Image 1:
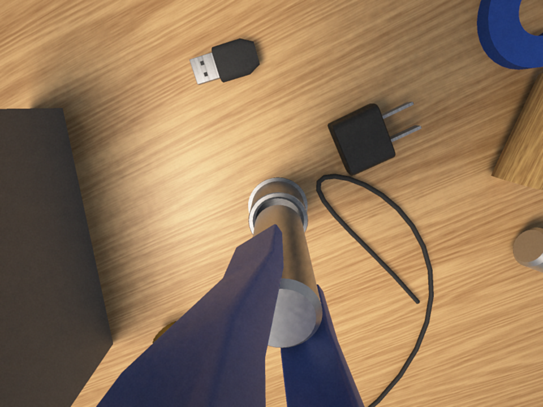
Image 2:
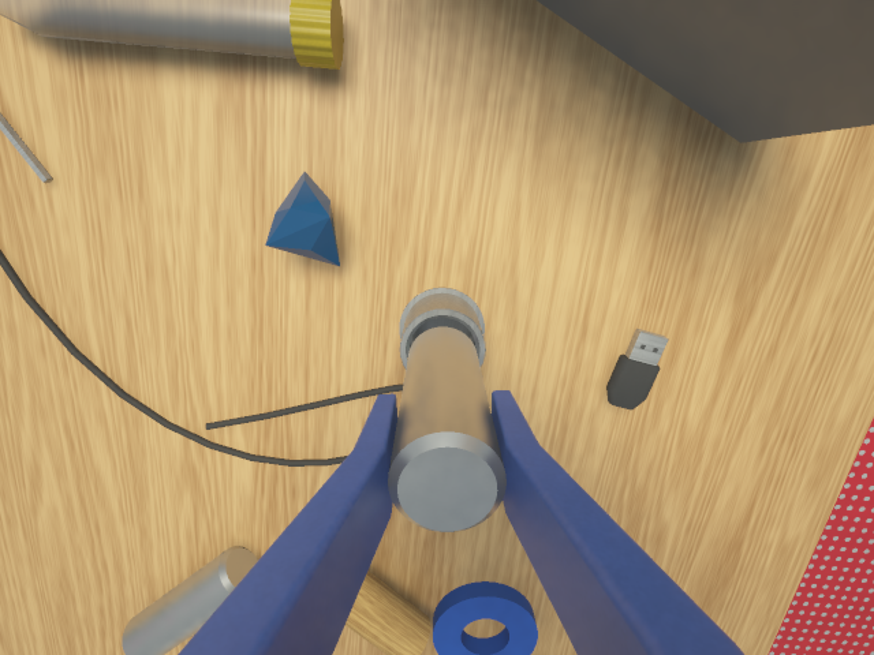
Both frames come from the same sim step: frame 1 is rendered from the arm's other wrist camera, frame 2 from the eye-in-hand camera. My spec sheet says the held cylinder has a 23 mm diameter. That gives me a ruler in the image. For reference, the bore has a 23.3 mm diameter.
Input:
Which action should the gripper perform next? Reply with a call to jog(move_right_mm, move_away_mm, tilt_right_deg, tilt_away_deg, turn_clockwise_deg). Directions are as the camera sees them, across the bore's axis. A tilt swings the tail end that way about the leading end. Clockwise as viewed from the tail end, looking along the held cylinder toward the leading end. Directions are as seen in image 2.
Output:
jog(0.1, 0.0, 0, 0, 0)
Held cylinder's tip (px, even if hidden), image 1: (278, 226)
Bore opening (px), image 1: (278, 221)
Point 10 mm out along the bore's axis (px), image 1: (278, 228)
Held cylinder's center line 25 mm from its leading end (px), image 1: (279, 248)
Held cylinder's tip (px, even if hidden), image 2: (442, 357)
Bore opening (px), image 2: (442, 350)
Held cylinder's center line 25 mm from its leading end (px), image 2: (443, 389)
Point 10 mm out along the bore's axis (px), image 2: (443, 361)
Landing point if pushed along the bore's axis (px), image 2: (442, 350)
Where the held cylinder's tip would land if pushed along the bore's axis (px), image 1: (278, 221)
